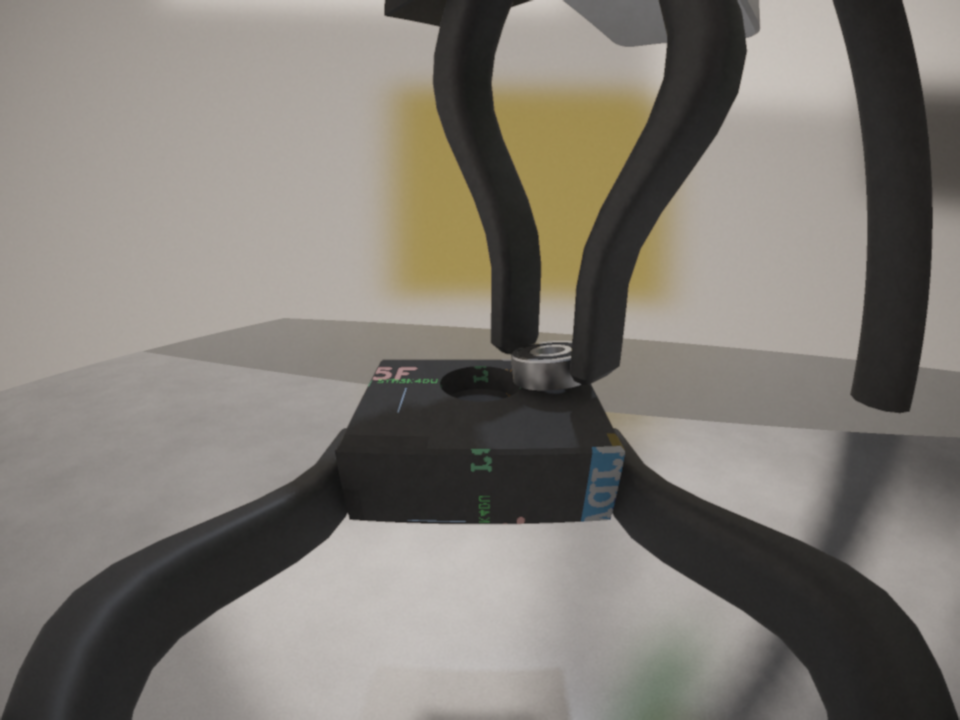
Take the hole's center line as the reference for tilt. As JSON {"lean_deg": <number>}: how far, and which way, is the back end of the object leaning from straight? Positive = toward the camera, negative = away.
{"lean_deg": -7}

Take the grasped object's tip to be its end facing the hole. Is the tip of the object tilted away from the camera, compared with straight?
No

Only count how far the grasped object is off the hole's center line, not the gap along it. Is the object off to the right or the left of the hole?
It's off to the right.

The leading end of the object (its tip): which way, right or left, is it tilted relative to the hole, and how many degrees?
Right, 8°
